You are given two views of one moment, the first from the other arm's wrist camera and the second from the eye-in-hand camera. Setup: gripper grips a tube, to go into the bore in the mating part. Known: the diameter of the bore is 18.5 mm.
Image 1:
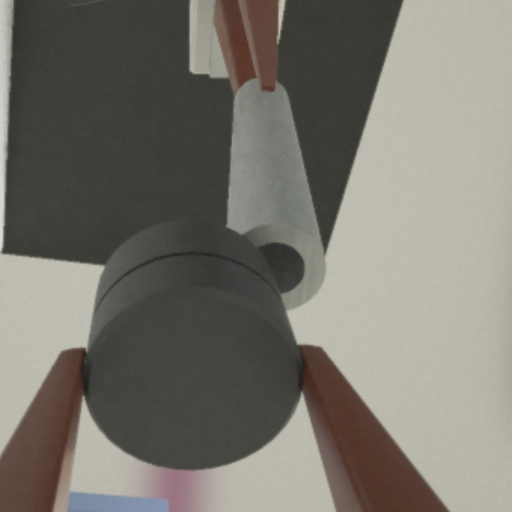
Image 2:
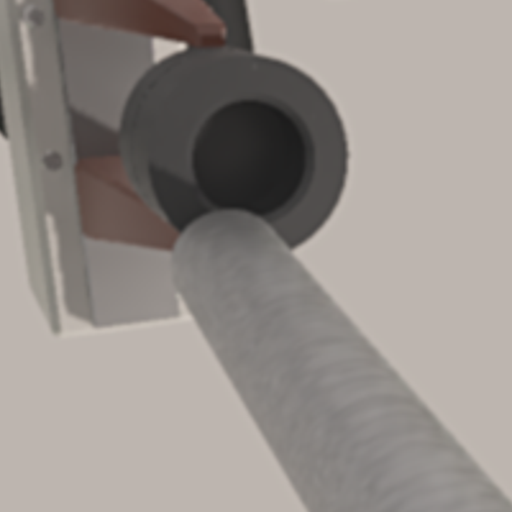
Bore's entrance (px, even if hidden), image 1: [187, 302]
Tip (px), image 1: [275, 269]
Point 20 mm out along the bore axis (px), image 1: [183, 252]
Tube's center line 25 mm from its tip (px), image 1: [270, 210]
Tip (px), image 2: [227, 263]
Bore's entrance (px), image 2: [252, 160]
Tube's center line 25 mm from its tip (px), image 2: [272, 325]
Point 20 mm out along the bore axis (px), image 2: [293, 181]
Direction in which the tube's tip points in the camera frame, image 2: [-0.43, -0.42, 0.80]
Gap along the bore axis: 1.5 mm
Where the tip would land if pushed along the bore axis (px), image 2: [224, 261]
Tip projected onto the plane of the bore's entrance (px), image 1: [276, 273]
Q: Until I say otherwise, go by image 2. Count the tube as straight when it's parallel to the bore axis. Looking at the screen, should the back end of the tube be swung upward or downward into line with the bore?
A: upward
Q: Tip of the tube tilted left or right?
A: Right
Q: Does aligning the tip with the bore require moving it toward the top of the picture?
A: Yes
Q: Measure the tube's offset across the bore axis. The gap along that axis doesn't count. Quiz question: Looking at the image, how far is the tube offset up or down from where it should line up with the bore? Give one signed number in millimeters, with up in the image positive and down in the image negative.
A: -15.6 mm
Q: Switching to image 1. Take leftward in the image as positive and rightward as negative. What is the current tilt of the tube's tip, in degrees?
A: 7.1°
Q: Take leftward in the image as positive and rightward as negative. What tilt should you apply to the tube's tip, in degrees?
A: -7.1°
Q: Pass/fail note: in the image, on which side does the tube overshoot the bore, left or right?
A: Right
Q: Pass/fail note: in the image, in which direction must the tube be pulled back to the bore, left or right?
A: Left
